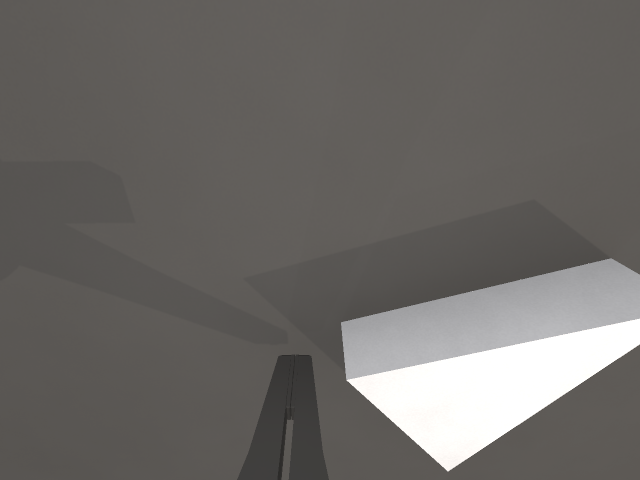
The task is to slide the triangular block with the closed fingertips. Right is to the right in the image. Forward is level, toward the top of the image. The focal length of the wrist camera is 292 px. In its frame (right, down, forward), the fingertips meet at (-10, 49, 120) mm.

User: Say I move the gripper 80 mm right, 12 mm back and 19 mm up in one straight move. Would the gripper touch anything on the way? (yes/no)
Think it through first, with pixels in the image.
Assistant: Path of the gripper's tip: (295, 360) to (506, 423)
Height above the table: 7 mm to 25 mm
After 22 mm, a finger hits the triangular block at (375, 406).
Answer: yes
